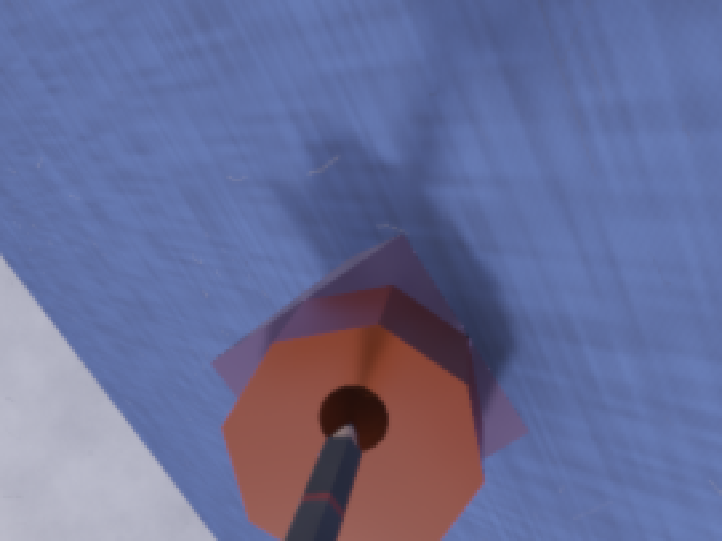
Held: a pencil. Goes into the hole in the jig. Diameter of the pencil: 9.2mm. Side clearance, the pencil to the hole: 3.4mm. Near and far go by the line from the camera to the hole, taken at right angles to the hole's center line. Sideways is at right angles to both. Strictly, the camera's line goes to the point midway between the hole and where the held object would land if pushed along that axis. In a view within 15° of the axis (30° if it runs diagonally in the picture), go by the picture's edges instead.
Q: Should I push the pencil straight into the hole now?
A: Yes. It's lined up and straight, so push it straight in.
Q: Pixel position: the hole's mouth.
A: [353, 419]
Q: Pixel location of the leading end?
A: [350, 425]
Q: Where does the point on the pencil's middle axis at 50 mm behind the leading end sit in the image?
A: [319, 514]
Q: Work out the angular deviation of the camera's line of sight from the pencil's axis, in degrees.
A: 19.2 deg
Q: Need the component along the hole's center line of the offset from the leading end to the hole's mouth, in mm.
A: 6.1 mm
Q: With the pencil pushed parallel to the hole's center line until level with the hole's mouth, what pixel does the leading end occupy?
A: [353, 417]
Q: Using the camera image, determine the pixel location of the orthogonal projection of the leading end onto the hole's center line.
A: [350, 428]
